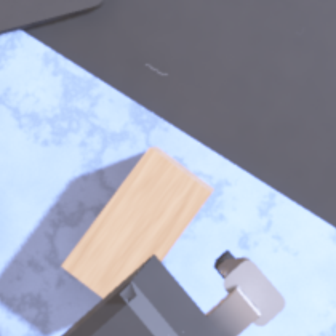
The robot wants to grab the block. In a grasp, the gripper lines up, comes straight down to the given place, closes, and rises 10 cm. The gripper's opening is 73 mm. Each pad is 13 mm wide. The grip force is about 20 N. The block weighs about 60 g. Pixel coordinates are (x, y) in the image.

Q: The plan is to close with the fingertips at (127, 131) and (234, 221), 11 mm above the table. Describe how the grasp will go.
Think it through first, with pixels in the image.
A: Way in: clear.
The fingers overlap it by 26 mm from their tips.
Width at the pads: 38 mm
Once gripped, the pads press on it head-on.
Weight: about 60 g
Center of mass: (141, 226), 33 mm horizontally from the middle of where it's gripped
The pads can hold that.
Answer: It's held firmly, and lifts cleanly.
